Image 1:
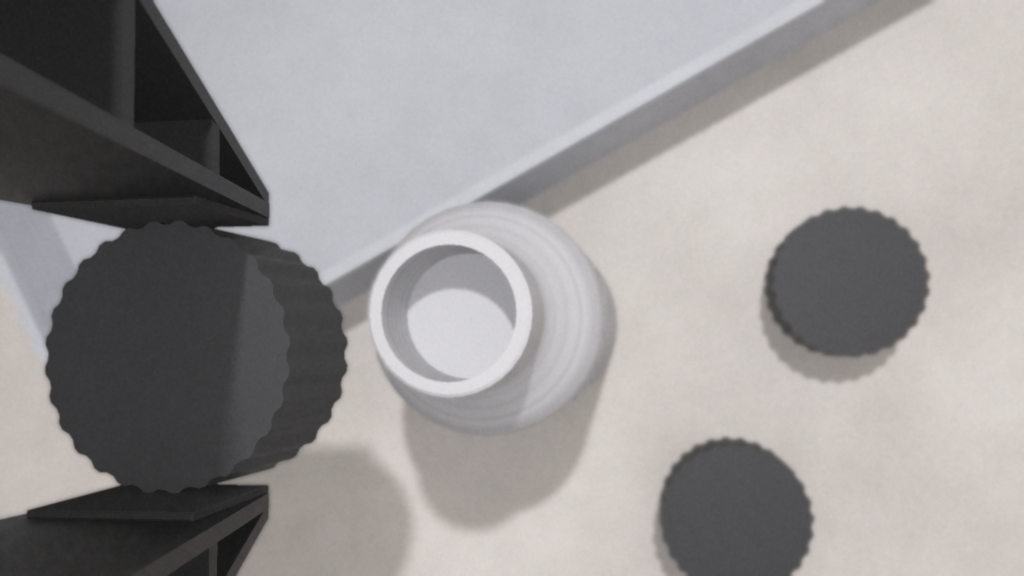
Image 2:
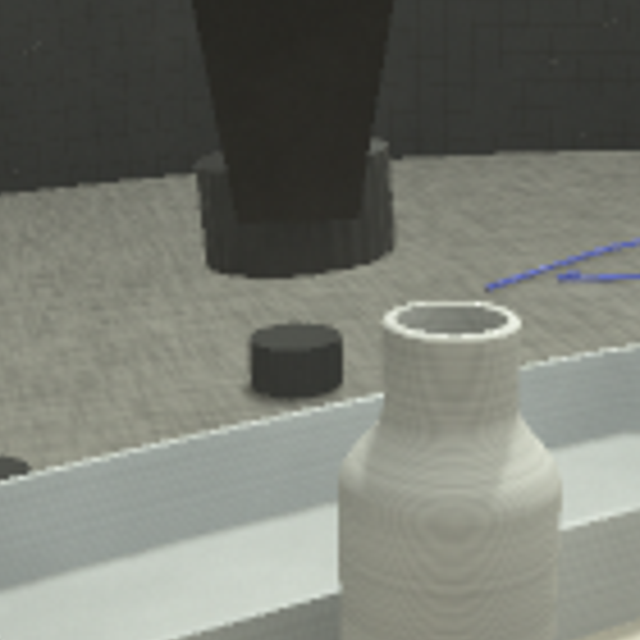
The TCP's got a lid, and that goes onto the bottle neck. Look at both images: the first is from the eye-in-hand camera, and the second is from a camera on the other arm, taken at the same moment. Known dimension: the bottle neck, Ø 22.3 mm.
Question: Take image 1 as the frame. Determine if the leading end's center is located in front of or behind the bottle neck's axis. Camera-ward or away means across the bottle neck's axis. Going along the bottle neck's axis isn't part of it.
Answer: behind
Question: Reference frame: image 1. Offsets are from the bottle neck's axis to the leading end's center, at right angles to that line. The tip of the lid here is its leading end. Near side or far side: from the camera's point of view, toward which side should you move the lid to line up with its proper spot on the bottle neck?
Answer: Near side
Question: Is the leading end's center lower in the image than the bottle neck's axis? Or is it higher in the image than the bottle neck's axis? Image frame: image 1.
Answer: lower
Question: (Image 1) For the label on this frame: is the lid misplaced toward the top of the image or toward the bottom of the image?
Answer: Bottom
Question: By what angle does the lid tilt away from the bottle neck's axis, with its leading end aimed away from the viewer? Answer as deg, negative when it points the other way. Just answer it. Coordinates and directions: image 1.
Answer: -4.0
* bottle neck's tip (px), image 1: [448, 313]
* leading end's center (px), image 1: [236, 354]
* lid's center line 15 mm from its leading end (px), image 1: [168, 356]
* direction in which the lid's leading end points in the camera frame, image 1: [0.21, 0.06, 0.97]
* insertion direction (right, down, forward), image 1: [0.15, 0.05, 0.99]
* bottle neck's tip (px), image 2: [451, 318]
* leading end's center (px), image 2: [301, 253]
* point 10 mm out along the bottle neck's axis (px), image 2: [452, 258]
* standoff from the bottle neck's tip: 1.26 cm
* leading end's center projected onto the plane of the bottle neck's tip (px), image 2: [303, 331]
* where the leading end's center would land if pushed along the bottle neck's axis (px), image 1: [275, 353]
